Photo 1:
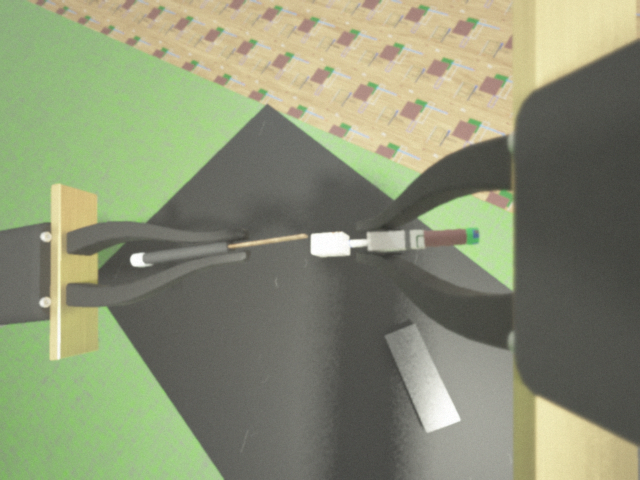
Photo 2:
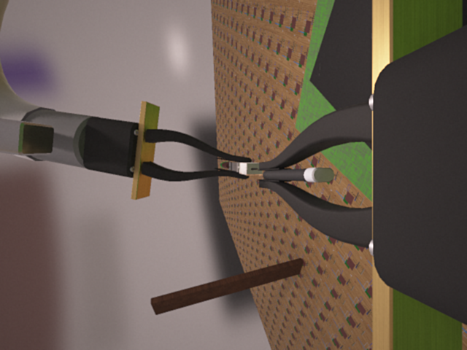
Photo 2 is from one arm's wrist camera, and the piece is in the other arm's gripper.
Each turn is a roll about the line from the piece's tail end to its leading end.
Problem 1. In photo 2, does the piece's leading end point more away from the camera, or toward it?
Toward
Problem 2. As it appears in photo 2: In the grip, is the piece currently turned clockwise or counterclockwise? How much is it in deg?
Counterclockwise, 7.7°
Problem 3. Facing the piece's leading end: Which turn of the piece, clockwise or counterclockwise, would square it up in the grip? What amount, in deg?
Clockwise, 7.7°
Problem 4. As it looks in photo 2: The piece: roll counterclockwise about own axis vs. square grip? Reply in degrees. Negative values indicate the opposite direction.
7.7
